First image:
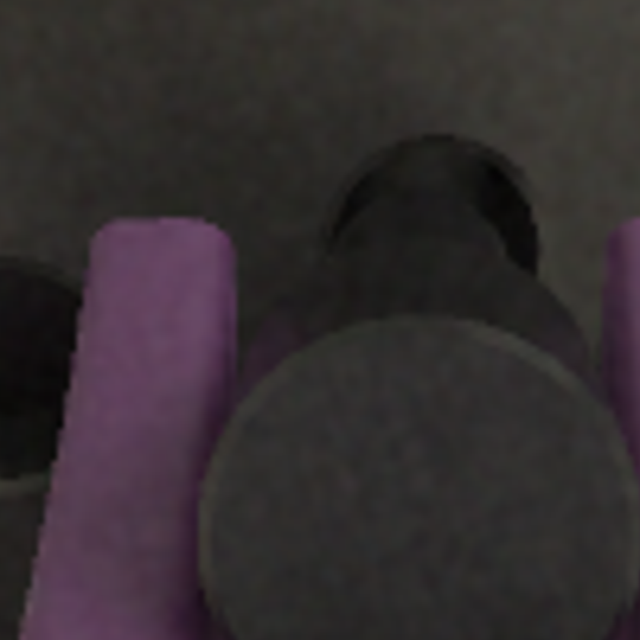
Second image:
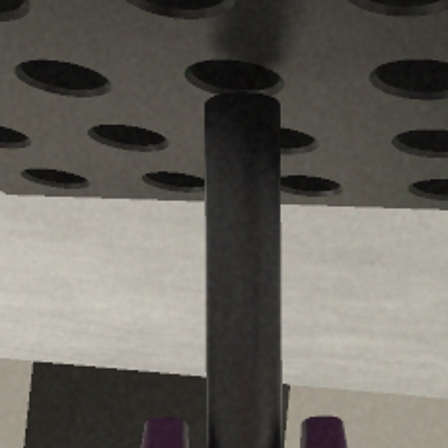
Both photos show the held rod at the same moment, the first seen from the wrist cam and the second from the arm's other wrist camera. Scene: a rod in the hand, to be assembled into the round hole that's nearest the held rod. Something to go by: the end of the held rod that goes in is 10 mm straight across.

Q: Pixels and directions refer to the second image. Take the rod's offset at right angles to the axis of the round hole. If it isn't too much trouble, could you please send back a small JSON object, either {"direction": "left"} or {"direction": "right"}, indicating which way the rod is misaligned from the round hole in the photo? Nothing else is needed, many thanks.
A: {"direction": "right"}

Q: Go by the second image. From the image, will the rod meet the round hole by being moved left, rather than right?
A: Yes

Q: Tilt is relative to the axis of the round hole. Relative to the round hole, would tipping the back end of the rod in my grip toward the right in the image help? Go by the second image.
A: No

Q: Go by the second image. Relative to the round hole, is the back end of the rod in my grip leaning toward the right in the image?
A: Yes

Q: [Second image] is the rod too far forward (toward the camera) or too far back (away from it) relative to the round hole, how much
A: too far forward, 1.0 mm

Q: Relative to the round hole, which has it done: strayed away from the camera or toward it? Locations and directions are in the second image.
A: toward
